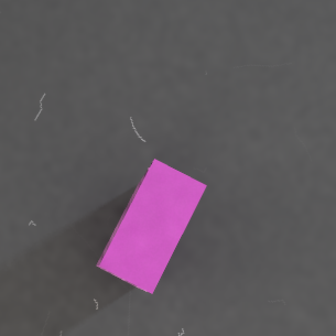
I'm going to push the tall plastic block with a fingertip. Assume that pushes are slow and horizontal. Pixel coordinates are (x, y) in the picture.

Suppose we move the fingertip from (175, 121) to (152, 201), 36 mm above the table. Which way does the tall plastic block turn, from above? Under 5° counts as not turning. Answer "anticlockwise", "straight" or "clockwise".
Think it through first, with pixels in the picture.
In the picture, it goes mostly down.
The center of mass is at (144, 230).
The push's line passes through the center of mass.
Pushing down, through the center of mass, slides it with almost no turn.
Answer: straight
